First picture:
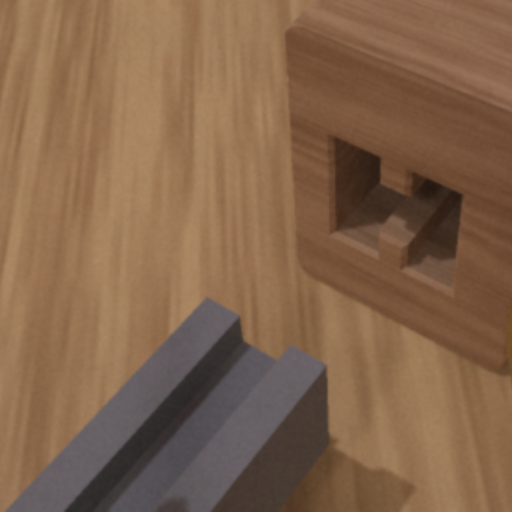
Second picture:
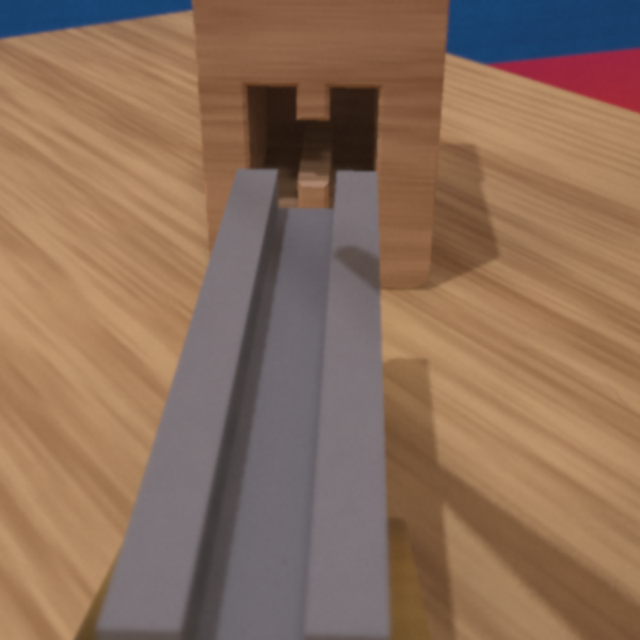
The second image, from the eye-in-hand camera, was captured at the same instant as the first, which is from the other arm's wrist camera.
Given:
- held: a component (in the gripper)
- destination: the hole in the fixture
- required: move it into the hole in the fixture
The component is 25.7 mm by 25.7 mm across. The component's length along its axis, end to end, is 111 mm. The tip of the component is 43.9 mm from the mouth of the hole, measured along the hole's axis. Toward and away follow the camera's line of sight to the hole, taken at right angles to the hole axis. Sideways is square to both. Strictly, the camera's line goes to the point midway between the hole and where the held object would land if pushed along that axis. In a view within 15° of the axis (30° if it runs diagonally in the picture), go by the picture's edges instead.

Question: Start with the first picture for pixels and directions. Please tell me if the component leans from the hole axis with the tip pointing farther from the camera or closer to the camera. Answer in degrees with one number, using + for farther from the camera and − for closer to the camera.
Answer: 0

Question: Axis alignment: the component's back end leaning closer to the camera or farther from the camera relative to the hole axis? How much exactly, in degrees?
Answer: 0°

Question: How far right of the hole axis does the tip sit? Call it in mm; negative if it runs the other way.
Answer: 1

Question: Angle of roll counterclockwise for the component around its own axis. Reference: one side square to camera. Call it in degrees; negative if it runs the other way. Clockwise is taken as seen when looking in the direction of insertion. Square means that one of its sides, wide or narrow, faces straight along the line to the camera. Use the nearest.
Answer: 24
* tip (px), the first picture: (269, 371)
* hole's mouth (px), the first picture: (391, 217)
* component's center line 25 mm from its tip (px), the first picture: (180, 477)
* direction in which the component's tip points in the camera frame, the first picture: [0.57, -0.59, 0.57]
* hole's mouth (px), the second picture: (312, 152)
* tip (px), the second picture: (307, 234)
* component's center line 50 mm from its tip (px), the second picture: (290, 376)
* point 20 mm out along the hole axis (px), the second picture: (308, 185)
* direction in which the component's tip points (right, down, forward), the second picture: [0.02, -0.55, 0.83]
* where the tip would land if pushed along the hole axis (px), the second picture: (317, 154)
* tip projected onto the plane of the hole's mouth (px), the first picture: (395, 220)
